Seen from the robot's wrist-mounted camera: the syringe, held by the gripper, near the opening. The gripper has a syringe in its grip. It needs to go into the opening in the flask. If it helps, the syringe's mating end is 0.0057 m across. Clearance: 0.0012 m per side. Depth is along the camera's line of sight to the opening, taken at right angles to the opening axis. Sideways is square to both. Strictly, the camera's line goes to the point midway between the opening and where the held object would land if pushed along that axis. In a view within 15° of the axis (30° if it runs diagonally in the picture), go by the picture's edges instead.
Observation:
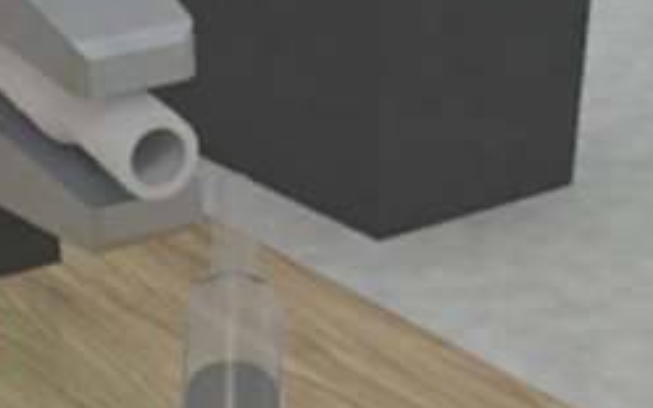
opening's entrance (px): (158, 157)
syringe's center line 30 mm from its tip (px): (232, 352)
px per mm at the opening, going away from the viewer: 6.5
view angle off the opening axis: 31 deg
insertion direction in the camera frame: [-0.44, -0.54, 0.72]
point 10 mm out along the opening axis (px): (189, 184)
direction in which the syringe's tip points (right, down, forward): [0.01, -0.77, 0.64]
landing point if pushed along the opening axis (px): (172, 135)

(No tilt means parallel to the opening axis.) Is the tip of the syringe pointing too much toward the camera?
No

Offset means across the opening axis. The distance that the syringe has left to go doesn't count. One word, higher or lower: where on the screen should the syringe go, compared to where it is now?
lower

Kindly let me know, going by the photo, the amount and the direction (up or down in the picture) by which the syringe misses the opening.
Up, 3.3 mm
